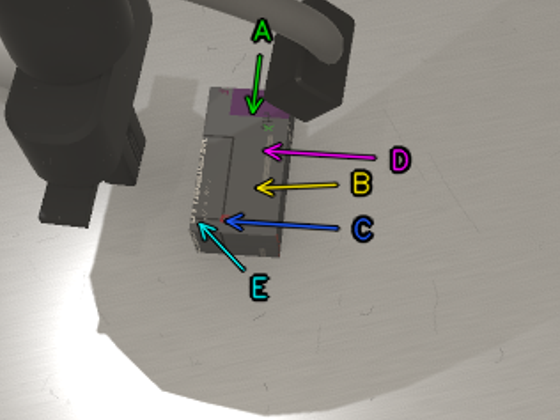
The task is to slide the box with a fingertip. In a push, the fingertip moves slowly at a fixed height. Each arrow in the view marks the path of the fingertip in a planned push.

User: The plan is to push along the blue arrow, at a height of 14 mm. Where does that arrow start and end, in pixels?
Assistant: From (337, 228) to (227, 221)

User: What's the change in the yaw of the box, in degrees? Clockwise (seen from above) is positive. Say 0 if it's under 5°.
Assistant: 38
